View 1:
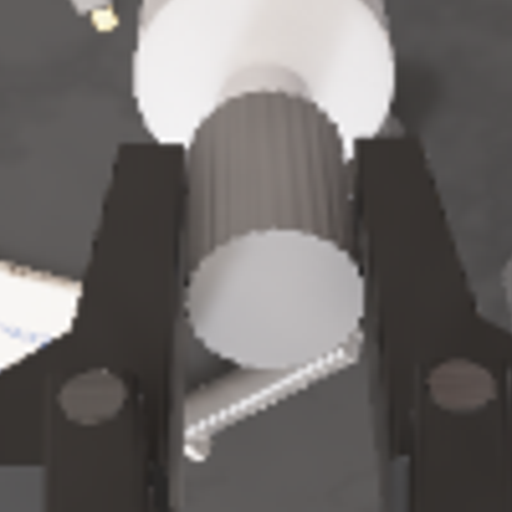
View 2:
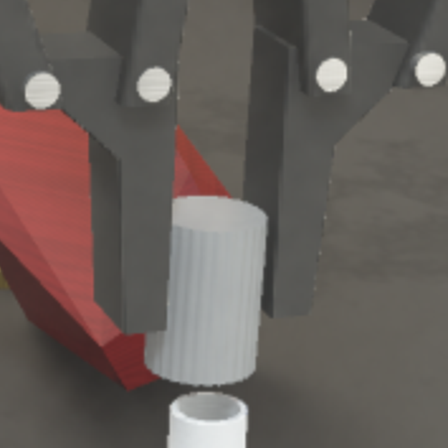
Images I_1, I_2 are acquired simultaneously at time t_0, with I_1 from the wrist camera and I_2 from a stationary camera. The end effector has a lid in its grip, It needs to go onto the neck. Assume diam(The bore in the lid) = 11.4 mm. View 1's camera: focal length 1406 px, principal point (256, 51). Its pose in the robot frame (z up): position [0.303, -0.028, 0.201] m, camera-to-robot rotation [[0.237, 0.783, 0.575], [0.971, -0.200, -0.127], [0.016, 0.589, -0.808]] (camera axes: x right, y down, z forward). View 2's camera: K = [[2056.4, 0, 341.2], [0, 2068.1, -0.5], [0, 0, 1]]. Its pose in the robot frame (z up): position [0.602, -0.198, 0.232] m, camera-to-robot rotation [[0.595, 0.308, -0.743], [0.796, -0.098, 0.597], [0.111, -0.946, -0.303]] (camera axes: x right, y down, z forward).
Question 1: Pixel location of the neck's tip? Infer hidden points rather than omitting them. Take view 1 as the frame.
(266, 162)

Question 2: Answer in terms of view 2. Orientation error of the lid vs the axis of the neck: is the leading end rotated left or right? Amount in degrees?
left, 1°

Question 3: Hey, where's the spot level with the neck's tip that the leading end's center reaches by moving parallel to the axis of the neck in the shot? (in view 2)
(197, 395)

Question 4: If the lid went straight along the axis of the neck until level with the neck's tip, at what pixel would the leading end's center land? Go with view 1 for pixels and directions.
(265, 128)

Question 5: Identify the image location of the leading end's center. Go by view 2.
(199, 363)

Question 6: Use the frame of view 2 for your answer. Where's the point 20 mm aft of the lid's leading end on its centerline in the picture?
(210, 227)

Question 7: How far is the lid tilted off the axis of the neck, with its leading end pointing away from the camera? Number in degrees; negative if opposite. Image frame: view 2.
-1

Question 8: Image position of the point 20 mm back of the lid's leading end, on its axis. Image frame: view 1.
(275, 286)

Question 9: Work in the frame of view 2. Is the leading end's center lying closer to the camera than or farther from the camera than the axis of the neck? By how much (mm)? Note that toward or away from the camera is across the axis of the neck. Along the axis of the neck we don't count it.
farther, 4 mm

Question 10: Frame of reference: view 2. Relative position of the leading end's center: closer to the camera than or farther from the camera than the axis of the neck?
farther

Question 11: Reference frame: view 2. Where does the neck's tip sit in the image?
(209, 407)

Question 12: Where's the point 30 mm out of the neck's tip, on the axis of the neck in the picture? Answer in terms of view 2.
(221, 201)

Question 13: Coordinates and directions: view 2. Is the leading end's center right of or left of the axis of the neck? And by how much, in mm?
left, 2 mm

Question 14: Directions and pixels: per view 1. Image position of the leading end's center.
(266, 156)

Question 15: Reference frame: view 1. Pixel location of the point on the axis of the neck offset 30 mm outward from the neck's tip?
(272, 364)
